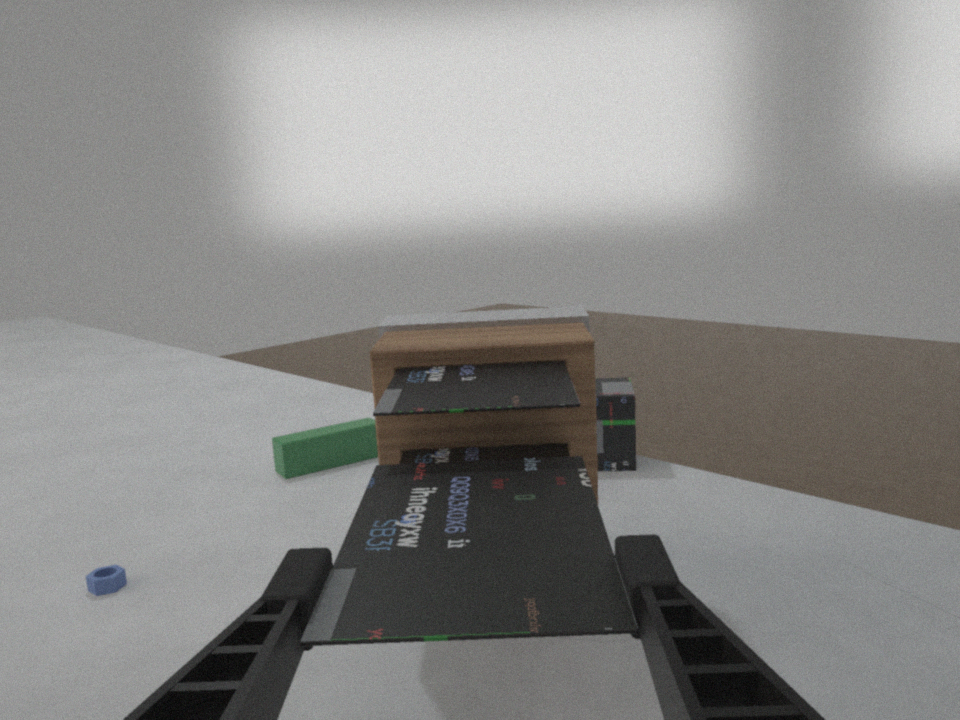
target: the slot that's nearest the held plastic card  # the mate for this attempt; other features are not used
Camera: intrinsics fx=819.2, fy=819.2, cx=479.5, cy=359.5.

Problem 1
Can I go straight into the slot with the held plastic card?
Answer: Yes. It's lined up and straight, so slide it straight in.
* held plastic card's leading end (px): (478, 461)
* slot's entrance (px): (482, 409)
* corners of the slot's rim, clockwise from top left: (401, 410), (564, 403), (564, 407), (401, 415)
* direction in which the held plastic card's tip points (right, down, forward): [0.02, -0.21, 0.98]
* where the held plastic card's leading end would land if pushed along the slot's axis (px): (482, 409)
